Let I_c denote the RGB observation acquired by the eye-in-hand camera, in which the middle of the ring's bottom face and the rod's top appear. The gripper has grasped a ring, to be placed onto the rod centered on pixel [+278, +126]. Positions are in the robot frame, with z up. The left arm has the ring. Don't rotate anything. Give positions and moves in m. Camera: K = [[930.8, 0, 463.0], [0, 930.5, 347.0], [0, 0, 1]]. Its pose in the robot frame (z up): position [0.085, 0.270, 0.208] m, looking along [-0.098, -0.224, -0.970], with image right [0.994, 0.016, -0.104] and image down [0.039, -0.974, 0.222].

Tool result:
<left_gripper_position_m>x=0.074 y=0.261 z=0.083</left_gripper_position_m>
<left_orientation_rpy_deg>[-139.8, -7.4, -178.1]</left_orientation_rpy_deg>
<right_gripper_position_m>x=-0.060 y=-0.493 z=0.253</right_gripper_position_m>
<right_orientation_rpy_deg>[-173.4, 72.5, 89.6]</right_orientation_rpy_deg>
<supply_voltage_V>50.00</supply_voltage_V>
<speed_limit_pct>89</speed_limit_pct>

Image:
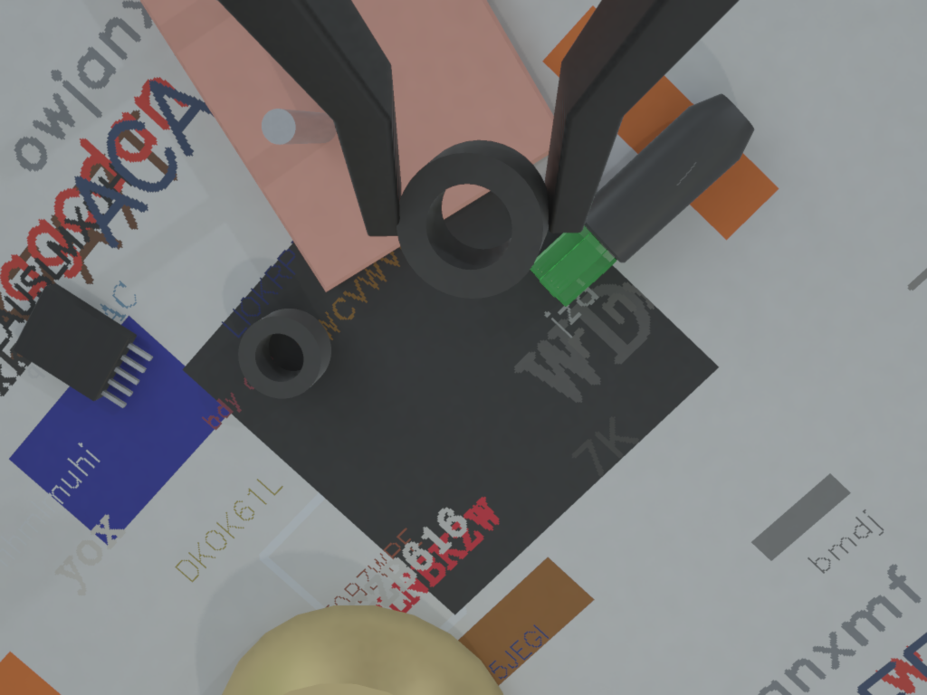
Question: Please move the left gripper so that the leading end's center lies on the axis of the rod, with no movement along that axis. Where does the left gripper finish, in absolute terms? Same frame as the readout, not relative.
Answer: x=0.034 y=0.272 z=0.083
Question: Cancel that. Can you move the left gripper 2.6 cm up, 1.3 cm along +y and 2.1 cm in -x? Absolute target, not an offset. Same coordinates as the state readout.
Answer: x=0.053 y=0.274 z=0.109
